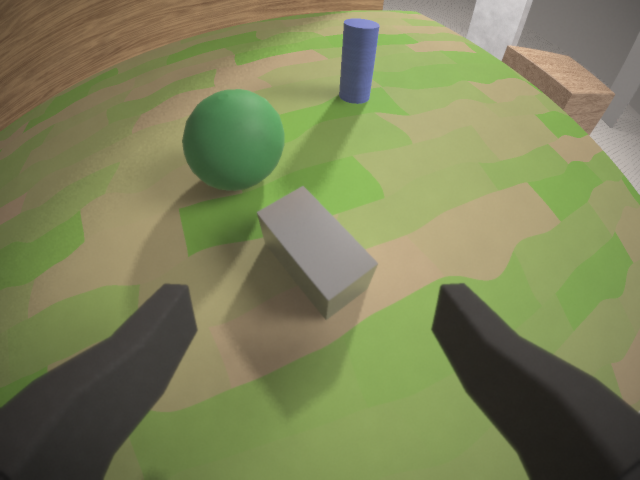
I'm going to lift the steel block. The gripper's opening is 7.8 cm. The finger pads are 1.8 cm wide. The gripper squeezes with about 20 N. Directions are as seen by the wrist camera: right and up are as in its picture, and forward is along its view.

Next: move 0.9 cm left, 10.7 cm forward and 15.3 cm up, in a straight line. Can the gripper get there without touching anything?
No

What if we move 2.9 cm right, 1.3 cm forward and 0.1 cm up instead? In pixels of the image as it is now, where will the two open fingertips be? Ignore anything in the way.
(285, 303) and (488, 295)

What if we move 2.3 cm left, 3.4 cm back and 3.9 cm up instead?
(66, 172) and (393, 153)
